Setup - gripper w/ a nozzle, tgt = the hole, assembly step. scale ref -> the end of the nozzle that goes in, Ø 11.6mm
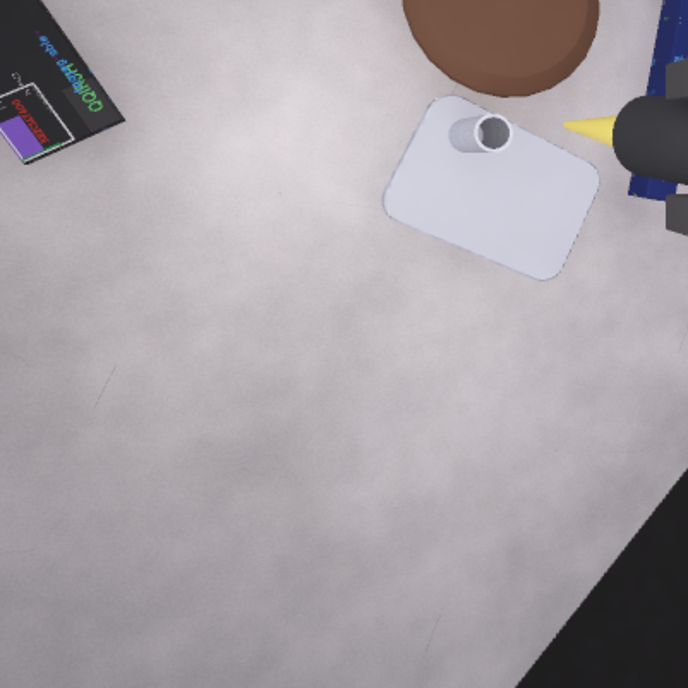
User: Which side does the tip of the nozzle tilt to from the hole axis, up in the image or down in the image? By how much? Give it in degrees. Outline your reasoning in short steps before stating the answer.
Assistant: Tip at (566, 125)
50 mm back along its center line: (662, 137)
If it were straight, that would be at (639, 118)
The difference has a component of 19.3 px down in the image
At about 4.21 px/mm, that's 19.3 / 4.21 = 4.6 mm
Its back end leans asin(4.6 / 50) = 5° that way, so its tip points up in the image
Answer: up, 5°
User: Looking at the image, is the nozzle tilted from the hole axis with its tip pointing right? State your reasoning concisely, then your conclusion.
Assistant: Tip at (566, 125)
50 mm back along its center line: (662, 137)
If it were straight, that would be at (639, 118)
The difference has a component of 24.9 px right
At about 3.8 px/mm, that's 24.9 / 3.8 = 6.6 mm
Its back end leans asin(6.6 / 50) = 8° that way, so its tip points left
Answer: no
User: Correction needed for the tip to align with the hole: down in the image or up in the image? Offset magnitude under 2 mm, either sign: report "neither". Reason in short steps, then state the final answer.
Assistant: Tip at (566, 125), hole at (493, 132)
Gap along the axis ≈ 83.2 mm
Pushed straight in, it lands at (493, 132)
Its miss has a component of 0.6 px up in the image
Scale that way ≈ 2.59 px/mm
Offset = 0.6 / 2.59 = 0.2 mm
Answer: neither
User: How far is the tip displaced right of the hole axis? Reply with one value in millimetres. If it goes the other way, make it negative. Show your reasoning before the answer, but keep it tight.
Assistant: Tip at (566, 125), hole at (493, 132)
Gap along the axis ≈ 83.2 mm
Pushed straight in, it lands at (493, 132)
Its miss has a component of 0.3 px left
Scale that way ≈ 2.6 px/mm
Offset = 0.3 / 2.6 = 0.1 mm
Answer: -0.1
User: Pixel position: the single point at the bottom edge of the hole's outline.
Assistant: (493, 148)
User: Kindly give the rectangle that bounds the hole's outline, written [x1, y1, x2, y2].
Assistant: [477, 117, 509, 148]
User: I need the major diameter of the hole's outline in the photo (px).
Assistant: 32 px
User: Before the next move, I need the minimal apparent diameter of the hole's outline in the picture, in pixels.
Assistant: 31 px
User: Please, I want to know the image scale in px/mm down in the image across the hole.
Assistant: 2.6
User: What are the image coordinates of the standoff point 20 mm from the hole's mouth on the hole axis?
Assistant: (508, 131)
